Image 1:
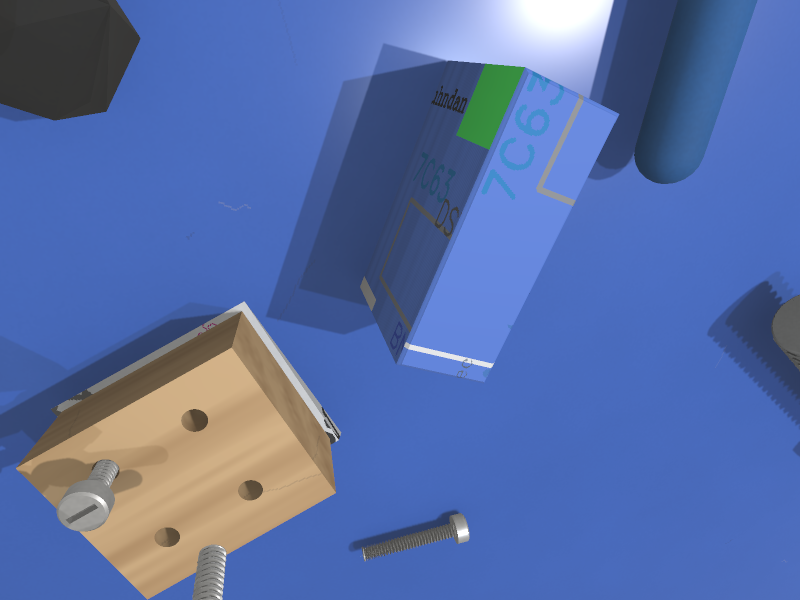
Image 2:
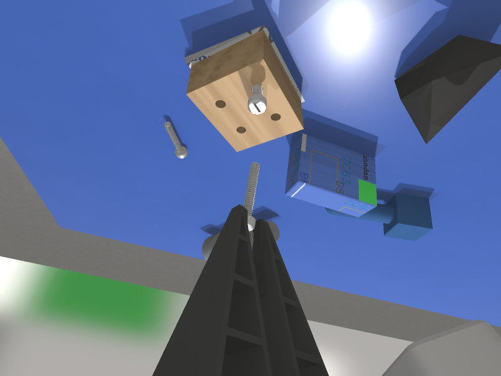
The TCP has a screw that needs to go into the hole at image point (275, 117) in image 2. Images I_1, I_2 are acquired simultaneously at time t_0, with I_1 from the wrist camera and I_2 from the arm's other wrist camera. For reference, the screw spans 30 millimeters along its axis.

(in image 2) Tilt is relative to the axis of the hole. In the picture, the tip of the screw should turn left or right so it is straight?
left

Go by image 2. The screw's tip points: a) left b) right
b

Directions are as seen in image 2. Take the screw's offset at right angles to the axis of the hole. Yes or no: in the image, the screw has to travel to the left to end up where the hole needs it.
No

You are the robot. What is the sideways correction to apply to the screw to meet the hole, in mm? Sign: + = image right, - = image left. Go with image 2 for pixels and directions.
+9.2 mm

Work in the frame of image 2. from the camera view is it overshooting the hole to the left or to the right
to the left

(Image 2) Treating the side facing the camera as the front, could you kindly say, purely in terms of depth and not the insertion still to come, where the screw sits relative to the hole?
Behind it

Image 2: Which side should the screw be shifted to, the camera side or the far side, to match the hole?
The camera side, 5.1 mm.
